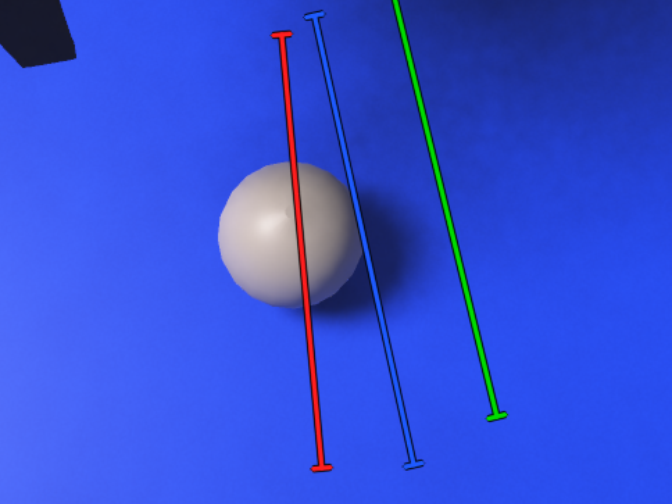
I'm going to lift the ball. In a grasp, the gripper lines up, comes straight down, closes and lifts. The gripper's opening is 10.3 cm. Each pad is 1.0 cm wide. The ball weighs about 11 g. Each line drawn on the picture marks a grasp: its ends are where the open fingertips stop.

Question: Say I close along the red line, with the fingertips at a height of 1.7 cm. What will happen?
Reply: It's held firmly, and lifts cleanly.
